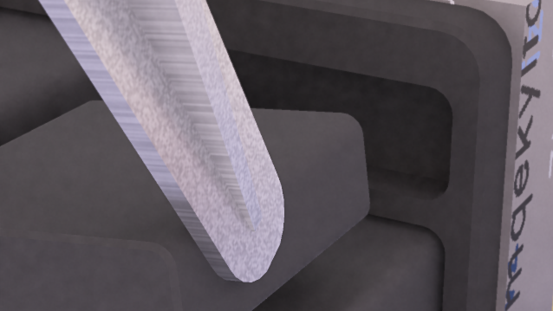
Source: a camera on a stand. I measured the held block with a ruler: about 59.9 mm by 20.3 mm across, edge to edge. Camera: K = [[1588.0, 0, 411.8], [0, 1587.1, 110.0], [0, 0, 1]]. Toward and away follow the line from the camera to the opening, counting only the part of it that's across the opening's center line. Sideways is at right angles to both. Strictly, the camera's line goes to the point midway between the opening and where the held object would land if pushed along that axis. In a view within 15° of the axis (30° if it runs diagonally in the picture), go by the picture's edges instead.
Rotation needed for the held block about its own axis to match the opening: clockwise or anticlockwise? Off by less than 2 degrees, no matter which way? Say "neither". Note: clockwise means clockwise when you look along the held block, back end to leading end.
Clockwise

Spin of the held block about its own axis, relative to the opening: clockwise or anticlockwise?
Anticlockwise

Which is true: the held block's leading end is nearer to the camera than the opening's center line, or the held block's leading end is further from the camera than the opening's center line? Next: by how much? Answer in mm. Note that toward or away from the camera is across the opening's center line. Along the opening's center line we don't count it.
2.0 mm further

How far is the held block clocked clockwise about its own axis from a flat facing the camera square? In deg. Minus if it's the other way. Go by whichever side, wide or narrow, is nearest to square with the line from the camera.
31

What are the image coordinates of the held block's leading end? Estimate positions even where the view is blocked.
[222, 157]

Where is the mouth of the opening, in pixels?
[304, 119]

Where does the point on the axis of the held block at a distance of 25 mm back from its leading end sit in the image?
[148, 204]

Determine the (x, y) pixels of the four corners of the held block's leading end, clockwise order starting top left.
[85, 102], [359, 116], [369, 215], [99, 193]

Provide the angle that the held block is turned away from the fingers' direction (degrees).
62

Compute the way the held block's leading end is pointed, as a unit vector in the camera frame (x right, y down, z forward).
[0.41, -0.30, 0.86]

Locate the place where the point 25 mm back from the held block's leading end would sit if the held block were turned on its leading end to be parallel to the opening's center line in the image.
[148, 204]

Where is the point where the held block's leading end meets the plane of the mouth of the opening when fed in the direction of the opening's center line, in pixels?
[291, 113]

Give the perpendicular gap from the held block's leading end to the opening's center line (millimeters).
3.1
